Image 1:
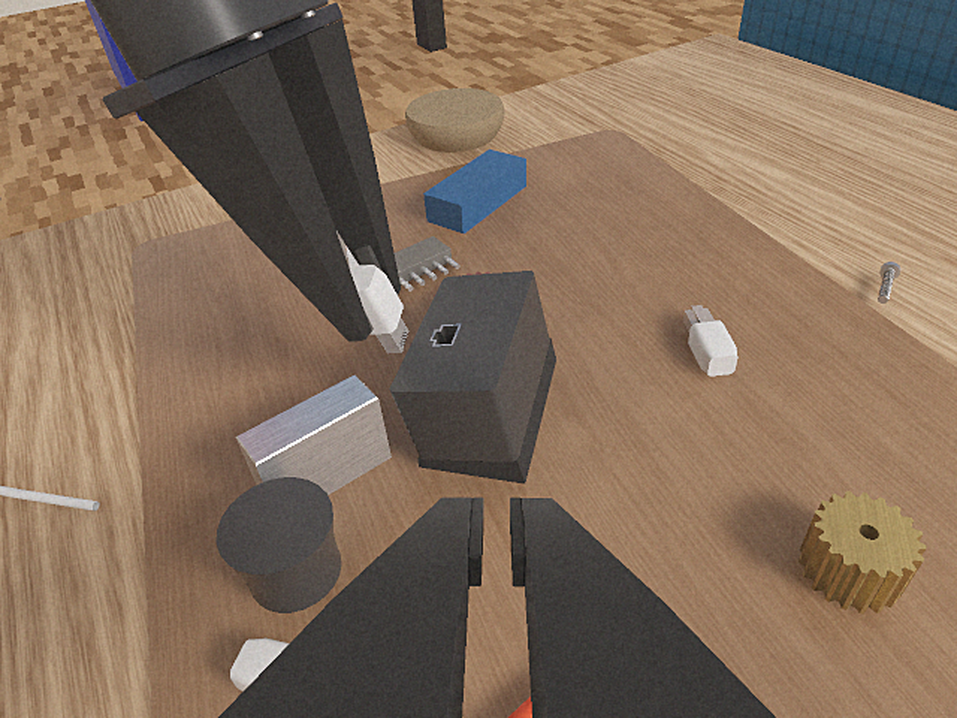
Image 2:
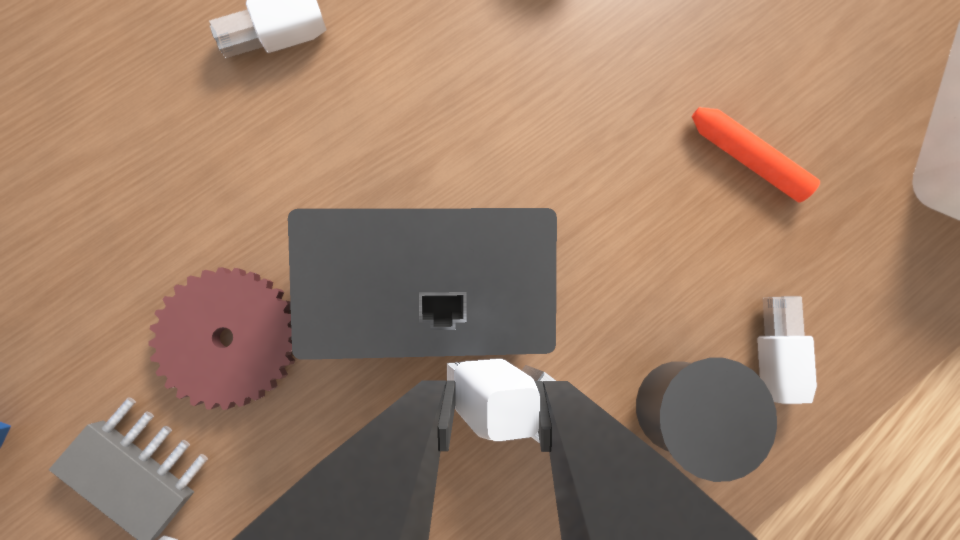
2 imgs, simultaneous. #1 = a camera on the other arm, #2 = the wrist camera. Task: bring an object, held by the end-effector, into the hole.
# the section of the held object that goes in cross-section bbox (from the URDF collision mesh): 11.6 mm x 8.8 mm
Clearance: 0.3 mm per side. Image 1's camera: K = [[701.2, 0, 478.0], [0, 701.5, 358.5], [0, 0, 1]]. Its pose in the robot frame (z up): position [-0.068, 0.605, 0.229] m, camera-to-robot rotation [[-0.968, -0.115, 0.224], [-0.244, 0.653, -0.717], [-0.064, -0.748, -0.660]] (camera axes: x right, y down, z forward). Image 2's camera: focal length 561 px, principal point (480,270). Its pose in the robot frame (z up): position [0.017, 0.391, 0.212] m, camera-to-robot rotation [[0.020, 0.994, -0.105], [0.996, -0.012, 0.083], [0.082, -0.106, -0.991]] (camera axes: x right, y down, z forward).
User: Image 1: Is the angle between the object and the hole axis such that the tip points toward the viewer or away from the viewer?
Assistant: away
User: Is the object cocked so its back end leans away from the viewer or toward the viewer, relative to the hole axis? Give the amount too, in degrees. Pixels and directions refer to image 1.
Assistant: 12° toward
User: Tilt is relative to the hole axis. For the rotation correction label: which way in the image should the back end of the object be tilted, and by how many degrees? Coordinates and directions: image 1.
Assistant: Right, 6°
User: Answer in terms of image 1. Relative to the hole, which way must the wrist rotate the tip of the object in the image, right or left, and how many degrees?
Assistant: Left, 6 degrees
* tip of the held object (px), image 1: (398,342)
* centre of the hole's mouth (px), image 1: (447,335)
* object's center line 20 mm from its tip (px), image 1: (379,311)
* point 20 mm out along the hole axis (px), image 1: (433,295)
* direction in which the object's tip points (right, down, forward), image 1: [0.29, 0.59, 0.75]
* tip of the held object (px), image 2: (465,372)
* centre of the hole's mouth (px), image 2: (442,307)
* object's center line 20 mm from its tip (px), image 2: (487,391)
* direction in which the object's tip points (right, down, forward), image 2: [-0.31, -0.07, 0.95]
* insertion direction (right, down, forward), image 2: [-0.08, -0.08, 0.99]
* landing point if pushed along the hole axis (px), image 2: (465,370)
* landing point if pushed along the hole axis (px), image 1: (400,346)
